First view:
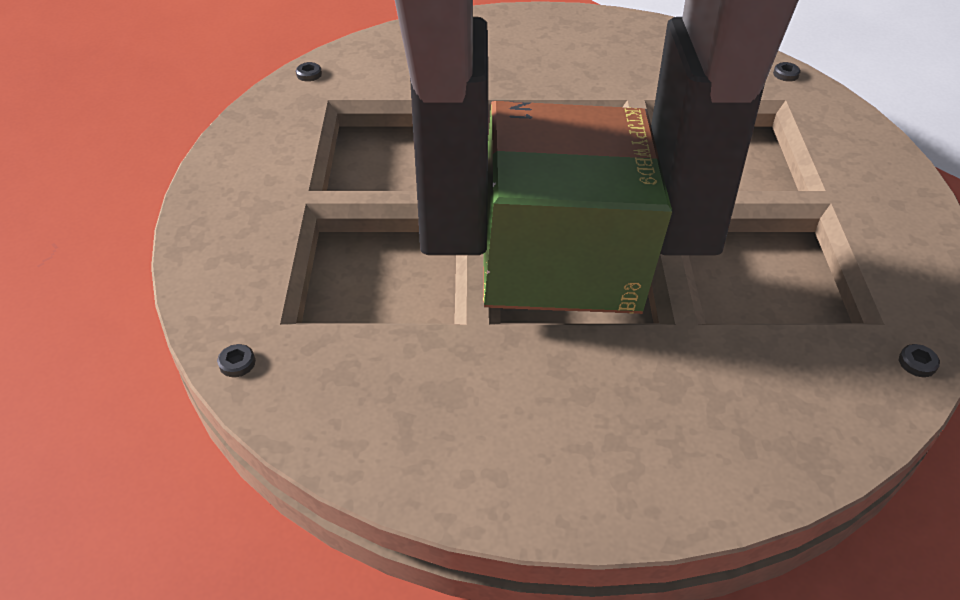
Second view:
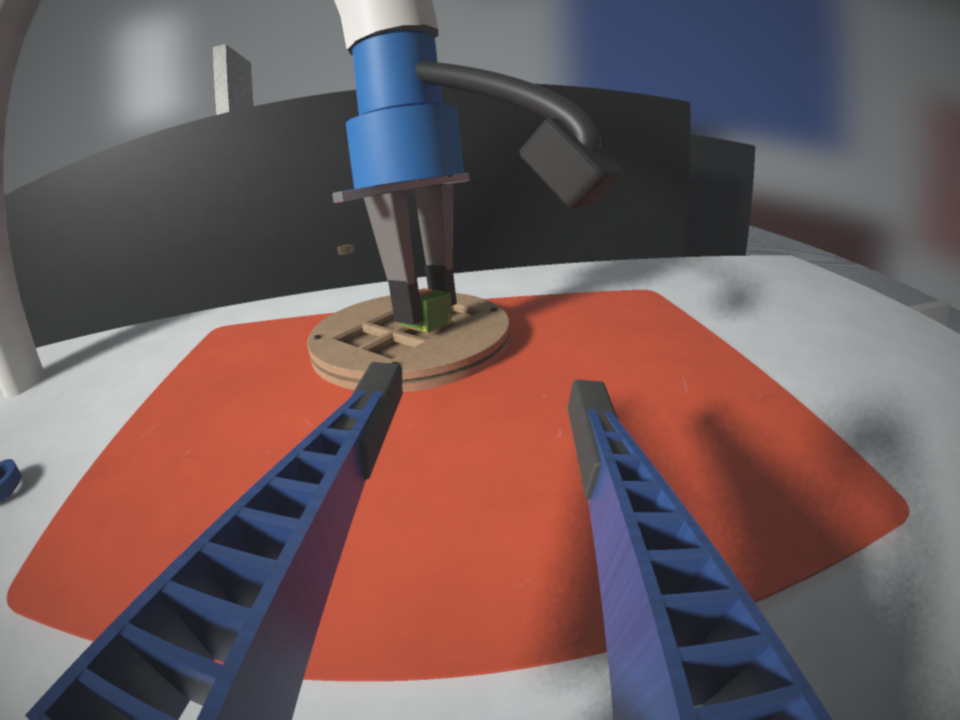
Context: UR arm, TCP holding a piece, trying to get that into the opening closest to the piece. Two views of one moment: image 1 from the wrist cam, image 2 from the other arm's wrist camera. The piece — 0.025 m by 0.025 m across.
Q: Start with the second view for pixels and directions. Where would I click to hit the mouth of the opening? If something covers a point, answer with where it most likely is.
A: (426, 327)

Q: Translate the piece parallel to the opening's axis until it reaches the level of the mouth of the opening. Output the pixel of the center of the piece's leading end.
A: (427, 330)

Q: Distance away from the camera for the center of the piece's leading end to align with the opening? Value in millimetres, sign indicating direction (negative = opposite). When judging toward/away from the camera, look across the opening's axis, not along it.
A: 5.0

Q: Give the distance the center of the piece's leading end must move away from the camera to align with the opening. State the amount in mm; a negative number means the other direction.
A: 5.0

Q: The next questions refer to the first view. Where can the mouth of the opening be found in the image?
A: (574, 259)

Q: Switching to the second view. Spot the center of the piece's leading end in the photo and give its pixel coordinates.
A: (426, 325)

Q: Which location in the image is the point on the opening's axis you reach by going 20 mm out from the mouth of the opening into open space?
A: (423, 300)

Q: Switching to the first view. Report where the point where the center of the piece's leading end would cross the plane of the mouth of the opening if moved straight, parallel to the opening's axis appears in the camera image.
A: (556, 274)

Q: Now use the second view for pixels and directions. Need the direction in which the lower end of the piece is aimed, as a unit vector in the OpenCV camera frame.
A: [0.01, 0.91, 0.41]

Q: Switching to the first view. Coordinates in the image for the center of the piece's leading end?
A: (557, 258)

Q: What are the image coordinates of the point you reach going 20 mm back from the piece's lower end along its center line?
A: (574, 162)

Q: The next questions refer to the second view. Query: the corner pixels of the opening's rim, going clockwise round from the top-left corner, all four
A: (400, 330), (425, 318), (452, 324), (427, 337)

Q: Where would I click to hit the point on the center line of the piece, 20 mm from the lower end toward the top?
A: (424, 297)

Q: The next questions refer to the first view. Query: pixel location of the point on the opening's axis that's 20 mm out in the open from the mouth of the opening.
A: (585, 168)

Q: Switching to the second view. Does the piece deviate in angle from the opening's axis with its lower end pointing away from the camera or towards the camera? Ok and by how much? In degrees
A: towards, 2.8 degrees

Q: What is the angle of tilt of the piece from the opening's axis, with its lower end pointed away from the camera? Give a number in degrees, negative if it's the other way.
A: -2.8

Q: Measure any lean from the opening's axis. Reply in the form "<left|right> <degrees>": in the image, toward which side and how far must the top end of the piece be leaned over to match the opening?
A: left 2.0

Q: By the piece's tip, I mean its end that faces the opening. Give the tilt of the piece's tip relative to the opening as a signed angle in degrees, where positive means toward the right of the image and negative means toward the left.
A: -2.0°
